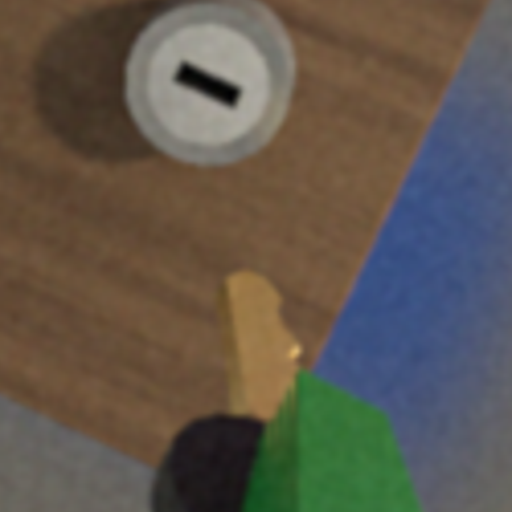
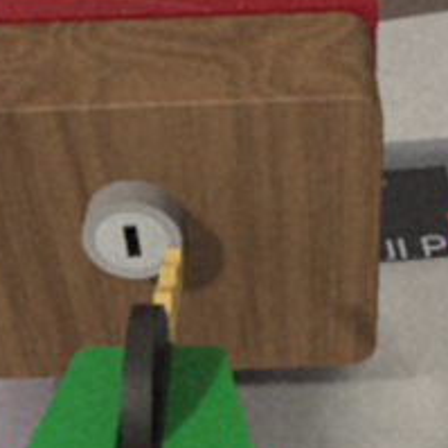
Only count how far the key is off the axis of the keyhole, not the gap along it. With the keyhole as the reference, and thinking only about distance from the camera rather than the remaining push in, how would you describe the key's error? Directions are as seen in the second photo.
Closer to the camera than the target
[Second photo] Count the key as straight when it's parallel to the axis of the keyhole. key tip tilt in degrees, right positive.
3
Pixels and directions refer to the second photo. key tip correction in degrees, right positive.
-3
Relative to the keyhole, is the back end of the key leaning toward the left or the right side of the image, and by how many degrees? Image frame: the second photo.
Toward the left side, 3 degrees
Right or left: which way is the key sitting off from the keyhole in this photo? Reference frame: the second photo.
right
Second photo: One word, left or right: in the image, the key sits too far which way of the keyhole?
right
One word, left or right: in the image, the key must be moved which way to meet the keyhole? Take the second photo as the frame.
left
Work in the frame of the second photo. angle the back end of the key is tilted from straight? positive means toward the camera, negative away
+11°
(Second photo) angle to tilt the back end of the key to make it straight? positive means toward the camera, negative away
-11°
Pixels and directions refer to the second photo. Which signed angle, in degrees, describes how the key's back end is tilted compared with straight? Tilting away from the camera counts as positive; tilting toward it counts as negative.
-11°
